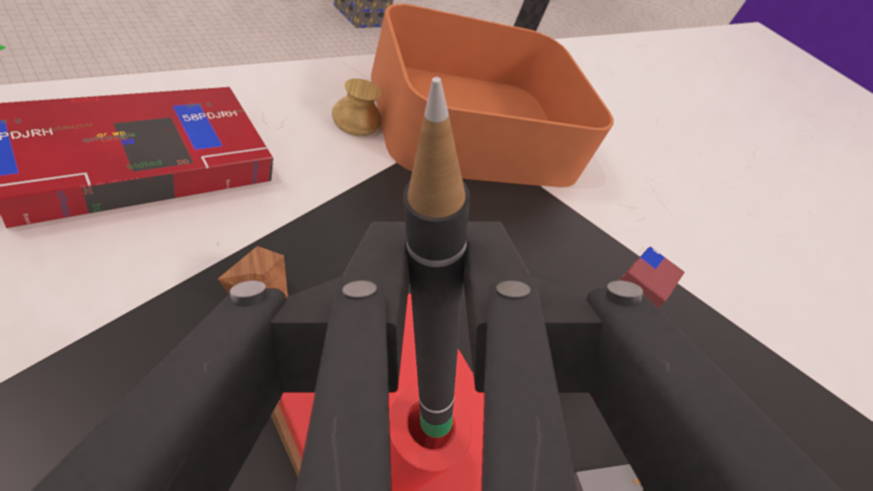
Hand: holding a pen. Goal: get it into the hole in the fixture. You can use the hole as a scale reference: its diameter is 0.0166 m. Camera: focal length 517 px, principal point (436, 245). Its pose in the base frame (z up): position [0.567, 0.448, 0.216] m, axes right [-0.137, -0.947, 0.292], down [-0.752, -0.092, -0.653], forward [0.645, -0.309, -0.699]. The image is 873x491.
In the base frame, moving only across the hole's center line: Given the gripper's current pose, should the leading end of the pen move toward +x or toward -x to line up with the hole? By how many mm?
0 mm
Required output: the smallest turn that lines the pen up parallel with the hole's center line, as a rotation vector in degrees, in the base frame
[20, -1, 2]
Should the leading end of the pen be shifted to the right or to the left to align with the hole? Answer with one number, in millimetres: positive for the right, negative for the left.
-1
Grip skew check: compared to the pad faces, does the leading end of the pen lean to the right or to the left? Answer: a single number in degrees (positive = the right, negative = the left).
0.0
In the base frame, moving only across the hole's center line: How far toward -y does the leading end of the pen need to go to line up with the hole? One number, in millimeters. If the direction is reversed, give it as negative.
-1
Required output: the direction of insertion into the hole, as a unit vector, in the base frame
[0.10, 0.05, -0.99]
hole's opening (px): (431, 423)
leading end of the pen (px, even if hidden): (436, 422)
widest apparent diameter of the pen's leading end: 26 px
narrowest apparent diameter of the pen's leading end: 25 px
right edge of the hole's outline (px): (453, 426)
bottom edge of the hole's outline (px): (431, 448)
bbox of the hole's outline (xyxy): [408, 400, 453, 448]
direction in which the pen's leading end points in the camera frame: [0.00, 0.59, 0.81]
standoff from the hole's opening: 3 mm
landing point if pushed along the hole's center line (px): (433, 425)
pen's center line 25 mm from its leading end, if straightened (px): (465, 396)
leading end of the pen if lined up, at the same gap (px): (434, 421)
